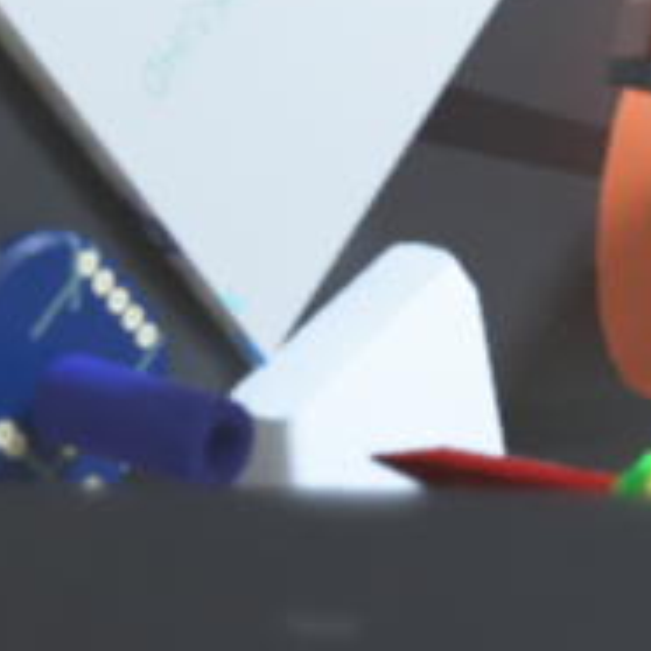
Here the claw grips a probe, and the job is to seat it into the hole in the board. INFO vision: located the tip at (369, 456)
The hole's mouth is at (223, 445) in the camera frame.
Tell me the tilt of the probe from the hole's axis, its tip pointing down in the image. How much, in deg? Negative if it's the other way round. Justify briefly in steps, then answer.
Tip at (369, 456)
10 mm back along its center line: (490, 478)
If it were straight, that would be at (481, 489)
The difference has a component of 12.4 px up in the image
At about 13.15 px/mm, that's 12.4 / 13.15 = 0.9 mm
Its back end leans asin(0.9 / 10) = 5° that way, so its tip points down in the image
So: +5
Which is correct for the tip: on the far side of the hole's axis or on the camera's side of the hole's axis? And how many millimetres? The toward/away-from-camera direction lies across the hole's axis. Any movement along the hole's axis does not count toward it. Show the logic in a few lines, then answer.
Tip at (369, 456), hole at (223, 445)
Gap along the axis ≈ 11.4 mm
Pushed straight in, it lands at (248, 421)
Its miss has a component of 16.3 px away from the camera
Scale that way ≈ 7.96 px/mm
Offset = 16.3 / 7.96 = 2.0 mm
So: Far side, 2.0 mm
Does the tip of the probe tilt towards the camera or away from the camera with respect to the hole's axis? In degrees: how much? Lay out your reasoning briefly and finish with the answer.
If it were straight, the probe would be seen about 58° from end-on
It's seen about 64° from end-on
Its back end leans 64 - 58 = 6° away from the camera, so its tip points towards the camera
So: Towards, 6°
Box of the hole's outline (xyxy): [204, 419, 241, 471]
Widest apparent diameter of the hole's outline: 54 px
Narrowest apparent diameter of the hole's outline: 34 px
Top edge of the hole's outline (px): (231, 420)
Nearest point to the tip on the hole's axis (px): (345, 482)
